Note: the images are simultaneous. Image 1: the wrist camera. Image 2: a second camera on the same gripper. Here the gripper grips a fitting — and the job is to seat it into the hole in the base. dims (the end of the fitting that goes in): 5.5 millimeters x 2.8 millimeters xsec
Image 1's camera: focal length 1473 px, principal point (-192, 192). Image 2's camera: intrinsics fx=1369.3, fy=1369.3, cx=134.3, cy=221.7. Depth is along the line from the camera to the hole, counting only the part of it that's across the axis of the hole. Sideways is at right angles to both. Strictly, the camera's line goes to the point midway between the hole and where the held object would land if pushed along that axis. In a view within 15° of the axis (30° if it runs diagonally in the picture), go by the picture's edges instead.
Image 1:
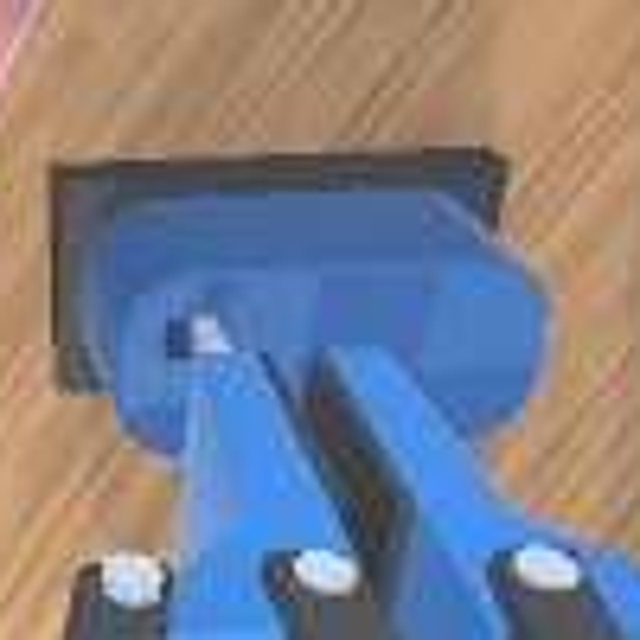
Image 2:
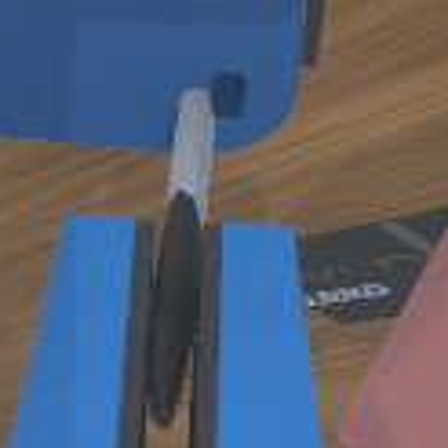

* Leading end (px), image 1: (204, 335)
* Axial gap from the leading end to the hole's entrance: 1.1 mm
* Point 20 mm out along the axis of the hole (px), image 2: (212, 234)
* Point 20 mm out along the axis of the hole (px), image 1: (228, 431)

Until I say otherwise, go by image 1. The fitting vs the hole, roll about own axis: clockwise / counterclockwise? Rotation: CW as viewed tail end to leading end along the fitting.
Counterclockwise

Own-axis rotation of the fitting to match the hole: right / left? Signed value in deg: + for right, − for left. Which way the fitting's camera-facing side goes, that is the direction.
14

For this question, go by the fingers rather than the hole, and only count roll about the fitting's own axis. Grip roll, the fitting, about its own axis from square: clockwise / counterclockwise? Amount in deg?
14° counterclockwise
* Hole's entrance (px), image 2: (226, 97)
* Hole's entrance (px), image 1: (179, 339)
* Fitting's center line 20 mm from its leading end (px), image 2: (181, 248)
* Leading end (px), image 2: (198, 108)
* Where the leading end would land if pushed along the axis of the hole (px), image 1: (201, 331)
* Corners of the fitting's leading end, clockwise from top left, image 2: (180, 89), (206, 87), (216, 127), (190, 129)
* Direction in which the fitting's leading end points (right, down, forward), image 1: [-0.05, -0.41, 0.91]
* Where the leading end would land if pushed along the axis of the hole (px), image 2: (199, 102)

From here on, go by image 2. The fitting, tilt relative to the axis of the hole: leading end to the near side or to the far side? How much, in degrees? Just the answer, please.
1° to the near side
